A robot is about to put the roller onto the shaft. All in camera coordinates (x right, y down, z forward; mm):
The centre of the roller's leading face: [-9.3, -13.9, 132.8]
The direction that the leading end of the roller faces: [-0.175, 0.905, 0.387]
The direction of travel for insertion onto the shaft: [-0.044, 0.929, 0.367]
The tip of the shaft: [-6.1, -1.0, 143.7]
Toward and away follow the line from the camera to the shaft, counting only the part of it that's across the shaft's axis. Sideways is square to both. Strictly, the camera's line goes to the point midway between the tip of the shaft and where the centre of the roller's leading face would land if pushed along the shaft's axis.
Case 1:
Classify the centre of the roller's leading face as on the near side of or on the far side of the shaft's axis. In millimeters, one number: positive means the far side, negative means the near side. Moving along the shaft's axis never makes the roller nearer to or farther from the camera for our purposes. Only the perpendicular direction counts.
-5.2
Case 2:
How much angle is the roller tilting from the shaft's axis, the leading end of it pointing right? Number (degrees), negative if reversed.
-7
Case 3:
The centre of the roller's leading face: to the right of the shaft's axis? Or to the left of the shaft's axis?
Left
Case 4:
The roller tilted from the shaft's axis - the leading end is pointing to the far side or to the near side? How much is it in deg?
Far side, 2 deg
